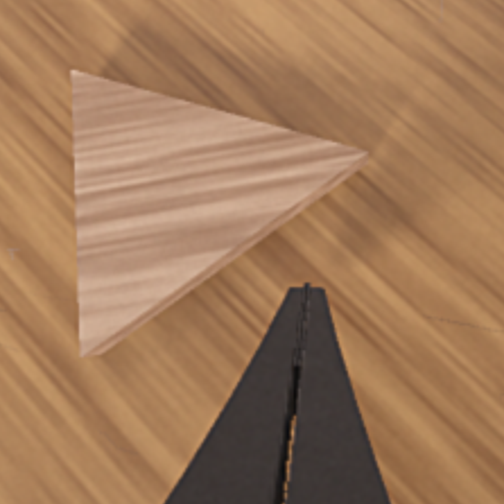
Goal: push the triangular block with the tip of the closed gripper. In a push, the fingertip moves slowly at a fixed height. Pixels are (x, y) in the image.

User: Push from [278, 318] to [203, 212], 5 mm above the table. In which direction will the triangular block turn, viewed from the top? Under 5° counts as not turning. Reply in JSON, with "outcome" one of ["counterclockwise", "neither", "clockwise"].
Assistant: {"outcome": "neither"}
